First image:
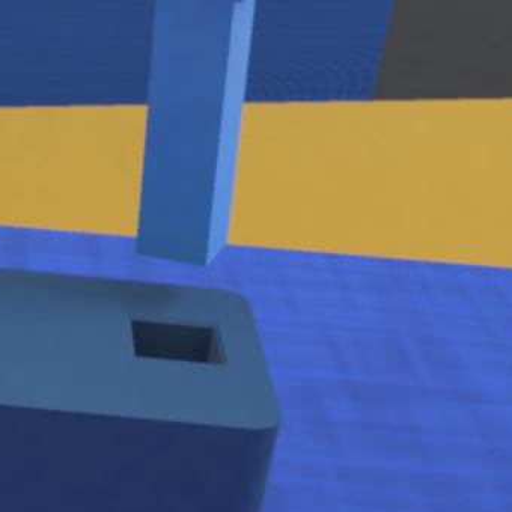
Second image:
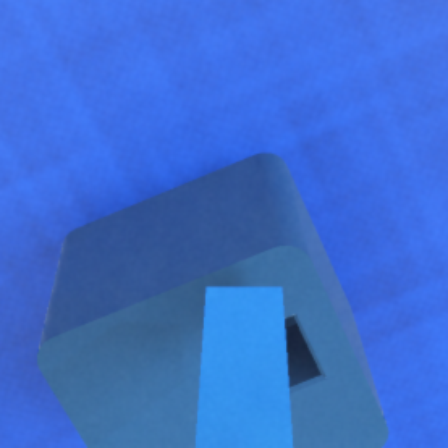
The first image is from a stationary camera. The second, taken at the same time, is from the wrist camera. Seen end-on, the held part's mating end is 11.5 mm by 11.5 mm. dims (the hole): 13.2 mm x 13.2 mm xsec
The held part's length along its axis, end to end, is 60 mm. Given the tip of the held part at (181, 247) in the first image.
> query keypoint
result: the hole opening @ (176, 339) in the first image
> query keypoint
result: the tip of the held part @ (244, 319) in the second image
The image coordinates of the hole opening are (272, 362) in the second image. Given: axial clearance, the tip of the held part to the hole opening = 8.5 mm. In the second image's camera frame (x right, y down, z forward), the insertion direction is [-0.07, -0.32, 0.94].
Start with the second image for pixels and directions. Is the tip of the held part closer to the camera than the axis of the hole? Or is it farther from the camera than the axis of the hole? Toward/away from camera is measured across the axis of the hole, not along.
closer
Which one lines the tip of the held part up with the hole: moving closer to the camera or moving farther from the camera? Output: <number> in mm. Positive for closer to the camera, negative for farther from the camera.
-15.2
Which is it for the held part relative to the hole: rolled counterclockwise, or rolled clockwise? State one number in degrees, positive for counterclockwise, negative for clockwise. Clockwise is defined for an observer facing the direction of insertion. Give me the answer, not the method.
-23
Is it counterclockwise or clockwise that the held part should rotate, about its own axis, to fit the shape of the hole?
counterclockwise
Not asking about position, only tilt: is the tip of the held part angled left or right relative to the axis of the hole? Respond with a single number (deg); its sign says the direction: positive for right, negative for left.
4
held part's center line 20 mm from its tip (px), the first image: (193, 126)
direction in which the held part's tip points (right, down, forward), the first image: [-0.01, 0.87, 0.49]
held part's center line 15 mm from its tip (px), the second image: (244, 384)
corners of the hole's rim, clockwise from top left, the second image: (220, 347), (293, 317), (322, 377), (251, 405)
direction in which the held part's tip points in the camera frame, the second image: [0.00, -0.34, 0.94]
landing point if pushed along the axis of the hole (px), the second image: (240, 288)
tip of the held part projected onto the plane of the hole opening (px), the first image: (173, 296)
